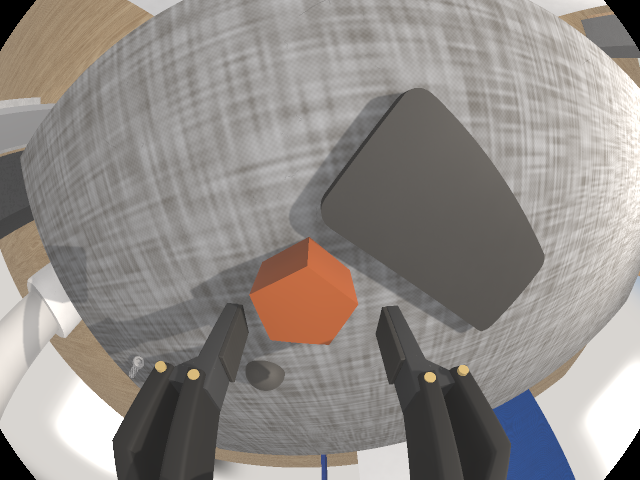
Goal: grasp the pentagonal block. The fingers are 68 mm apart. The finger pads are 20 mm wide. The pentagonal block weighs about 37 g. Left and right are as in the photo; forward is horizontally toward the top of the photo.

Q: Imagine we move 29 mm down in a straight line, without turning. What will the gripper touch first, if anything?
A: The table
